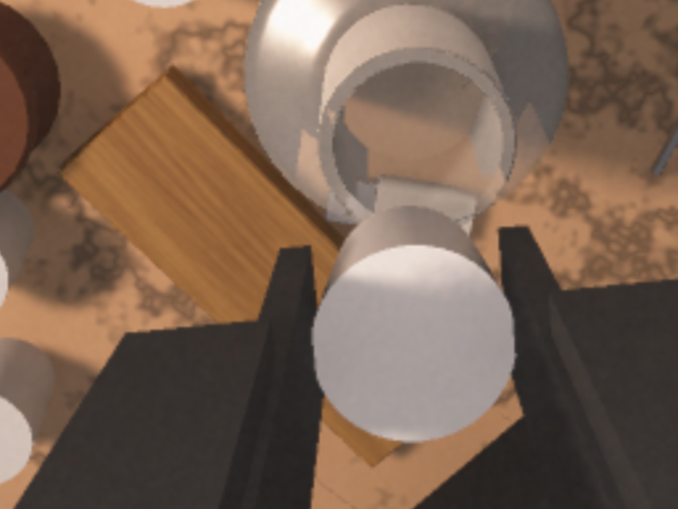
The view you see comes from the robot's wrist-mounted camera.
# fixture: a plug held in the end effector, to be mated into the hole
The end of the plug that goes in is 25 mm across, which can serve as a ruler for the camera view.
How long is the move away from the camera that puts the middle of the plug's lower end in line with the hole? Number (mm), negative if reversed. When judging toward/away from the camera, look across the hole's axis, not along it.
-20.1

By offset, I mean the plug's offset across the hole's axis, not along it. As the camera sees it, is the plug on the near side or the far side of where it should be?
the far side

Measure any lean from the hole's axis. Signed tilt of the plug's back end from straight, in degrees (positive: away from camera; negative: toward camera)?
-8°

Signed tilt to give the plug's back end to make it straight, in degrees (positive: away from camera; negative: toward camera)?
+8°

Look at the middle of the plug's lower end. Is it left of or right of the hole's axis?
left

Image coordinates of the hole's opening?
[418, 145]

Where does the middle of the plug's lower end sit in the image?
[408, 278]

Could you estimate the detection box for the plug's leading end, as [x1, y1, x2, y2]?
[334, 206, 482, 348]

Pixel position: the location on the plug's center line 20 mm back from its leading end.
[412, 317]

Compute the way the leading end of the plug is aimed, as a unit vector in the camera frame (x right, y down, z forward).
[-0.09, -0.18, 0.98]

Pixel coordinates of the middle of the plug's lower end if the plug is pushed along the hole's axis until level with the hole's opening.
[407, 269]
